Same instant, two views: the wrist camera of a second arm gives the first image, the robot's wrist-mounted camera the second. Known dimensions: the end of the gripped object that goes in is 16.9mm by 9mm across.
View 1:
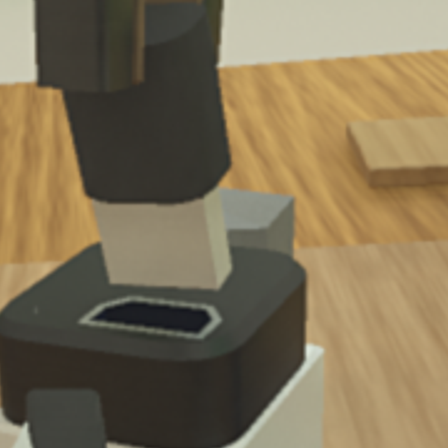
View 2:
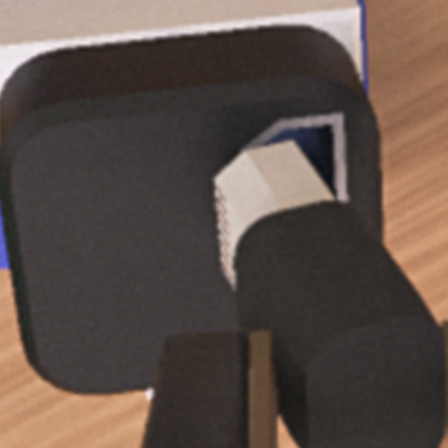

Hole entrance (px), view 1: [155, 315]
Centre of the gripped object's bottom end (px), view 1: [175, 271]
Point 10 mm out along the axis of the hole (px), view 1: [152, 249]
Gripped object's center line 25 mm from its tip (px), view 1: [144, 108]
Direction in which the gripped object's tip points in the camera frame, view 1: [0.21, 0.78, 0.59]
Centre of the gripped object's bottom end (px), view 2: [257, 213]
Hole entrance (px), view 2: [295, 195]
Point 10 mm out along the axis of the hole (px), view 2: [308, 238]
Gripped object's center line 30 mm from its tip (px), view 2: [354, 366]
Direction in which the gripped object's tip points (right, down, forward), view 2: [-0.31, -0.52, 0.80]
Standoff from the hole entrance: 5.2 mm
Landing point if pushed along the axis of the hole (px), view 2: [251, 191]
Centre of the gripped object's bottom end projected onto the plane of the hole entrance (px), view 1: [176, 304]
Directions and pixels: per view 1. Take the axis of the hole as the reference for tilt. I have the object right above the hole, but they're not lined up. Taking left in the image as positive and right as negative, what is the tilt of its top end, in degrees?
7.6°
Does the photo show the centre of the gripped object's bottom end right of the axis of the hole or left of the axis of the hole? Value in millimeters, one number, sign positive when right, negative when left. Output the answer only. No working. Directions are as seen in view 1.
3.1
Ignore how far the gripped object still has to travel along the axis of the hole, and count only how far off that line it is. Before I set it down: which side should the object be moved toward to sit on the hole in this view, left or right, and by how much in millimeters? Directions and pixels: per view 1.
Left, 3.1 millimeters
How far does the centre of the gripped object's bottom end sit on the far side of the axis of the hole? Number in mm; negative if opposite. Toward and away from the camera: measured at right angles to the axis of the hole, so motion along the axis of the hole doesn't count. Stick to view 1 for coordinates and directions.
4.0
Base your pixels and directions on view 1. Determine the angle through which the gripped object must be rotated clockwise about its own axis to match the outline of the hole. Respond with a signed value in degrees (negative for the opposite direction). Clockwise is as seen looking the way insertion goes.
0.4
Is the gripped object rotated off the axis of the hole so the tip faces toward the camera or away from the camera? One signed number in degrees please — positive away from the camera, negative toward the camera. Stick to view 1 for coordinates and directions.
9.2
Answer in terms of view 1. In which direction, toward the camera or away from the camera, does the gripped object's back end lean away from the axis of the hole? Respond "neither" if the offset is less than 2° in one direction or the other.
Toward
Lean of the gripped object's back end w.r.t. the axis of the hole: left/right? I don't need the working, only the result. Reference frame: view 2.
Right
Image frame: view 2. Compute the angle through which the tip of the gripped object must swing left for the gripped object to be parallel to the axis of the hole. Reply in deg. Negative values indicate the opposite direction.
-10.9
